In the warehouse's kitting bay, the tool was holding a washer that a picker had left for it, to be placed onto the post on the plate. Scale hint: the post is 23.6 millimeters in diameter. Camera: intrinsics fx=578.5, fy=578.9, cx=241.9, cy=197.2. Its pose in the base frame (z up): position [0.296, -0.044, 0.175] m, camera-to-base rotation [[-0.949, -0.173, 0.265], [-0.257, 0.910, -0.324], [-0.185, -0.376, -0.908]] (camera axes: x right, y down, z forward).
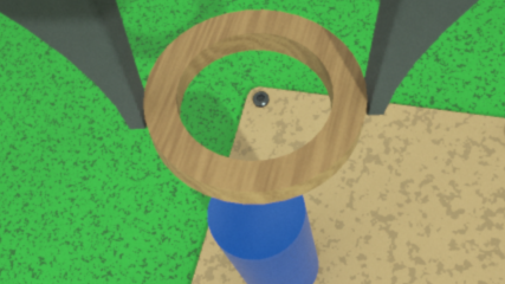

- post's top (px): (255, 211)
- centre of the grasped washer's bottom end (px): (255, 108)
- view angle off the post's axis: 22.9°
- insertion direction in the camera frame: [0.19, 0.38, 0.91]
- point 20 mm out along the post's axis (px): (239, 177)
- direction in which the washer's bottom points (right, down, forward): [0.05, 0.45, 0.89]
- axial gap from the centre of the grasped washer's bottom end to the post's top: 31 mm
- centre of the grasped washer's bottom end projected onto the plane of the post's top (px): (276, 175)

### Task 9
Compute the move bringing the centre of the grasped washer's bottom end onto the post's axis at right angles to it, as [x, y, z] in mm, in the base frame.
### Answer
[2.6, 10.1, 0.0]

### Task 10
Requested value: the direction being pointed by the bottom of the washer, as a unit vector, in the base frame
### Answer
[0.11, 0.11, -0.99]

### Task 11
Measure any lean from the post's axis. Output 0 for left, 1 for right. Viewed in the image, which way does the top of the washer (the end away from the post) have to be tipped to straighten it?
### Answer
0

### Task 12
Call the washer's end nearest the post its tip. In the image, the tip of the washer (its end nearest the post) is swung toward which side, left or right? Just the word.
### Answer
left

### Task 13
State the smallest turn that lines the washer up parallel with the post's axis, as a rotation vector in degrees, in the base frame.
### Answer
[-6, 6, 0]

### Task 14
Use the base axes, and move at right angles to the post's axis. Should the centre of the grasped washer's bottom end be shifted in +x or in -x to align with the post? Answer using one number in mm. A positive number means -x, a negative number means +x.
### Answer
-3

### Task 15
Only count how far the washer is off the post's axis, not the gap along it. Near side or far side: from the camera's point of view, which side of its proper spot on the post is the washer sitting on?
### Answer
Far side

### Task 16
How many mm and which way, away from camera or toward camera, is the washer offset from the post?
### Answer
7 mm away from the camera.

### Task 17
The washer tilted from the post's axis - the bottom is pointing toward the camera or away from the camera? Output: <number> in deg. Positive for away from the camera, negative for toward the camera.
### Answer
-1.7
